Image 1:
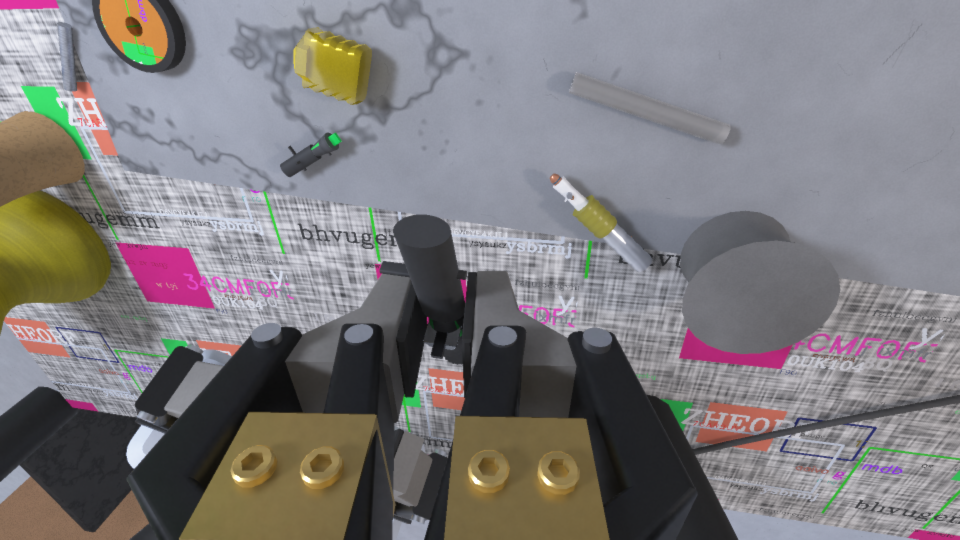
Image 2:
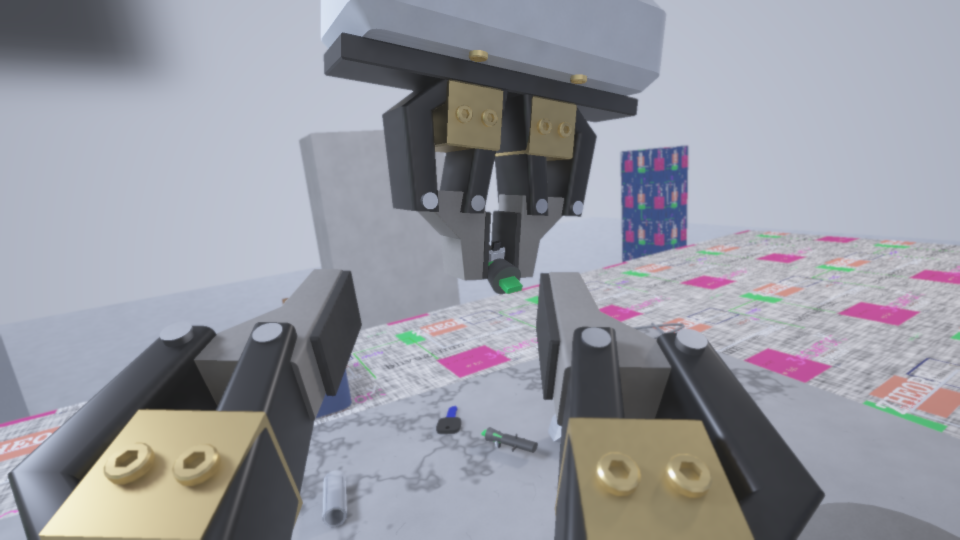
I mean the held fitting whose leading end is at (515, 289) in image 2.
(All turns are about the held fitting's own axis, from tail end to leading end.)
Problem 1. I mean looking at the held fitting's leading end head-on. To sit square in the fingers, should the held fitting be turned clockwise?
yes
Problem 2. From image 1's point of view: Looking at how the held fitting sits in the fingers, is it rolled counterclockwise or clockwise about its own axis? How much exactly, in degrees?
clockwise, 10 deg
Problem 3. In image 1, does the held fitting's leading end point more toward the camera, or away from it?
away
